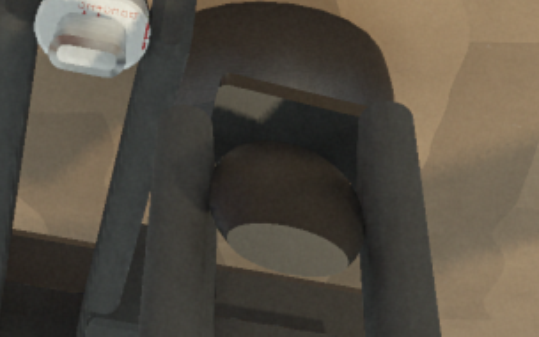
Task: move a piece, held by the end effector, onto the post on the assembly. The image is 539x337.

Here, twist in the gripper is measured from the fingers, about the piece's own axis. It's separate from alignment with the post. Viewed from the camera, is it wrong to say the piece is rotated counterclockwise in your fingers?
Yes
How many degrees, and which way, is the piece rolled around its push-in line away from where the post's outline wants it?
2° clockwise.
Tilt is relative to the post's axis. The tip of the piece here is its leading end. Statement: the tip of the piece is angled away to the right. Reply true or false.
true
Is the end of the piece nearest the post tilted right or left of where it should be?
right
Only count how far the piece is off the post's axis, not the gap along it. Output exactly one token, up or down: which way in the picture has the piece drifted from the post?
down
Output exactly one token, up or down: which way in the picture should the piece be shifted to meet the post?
up
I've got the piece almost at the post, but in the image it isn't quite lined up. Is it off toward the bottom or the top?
bottom
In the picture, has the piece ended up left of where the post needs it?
No
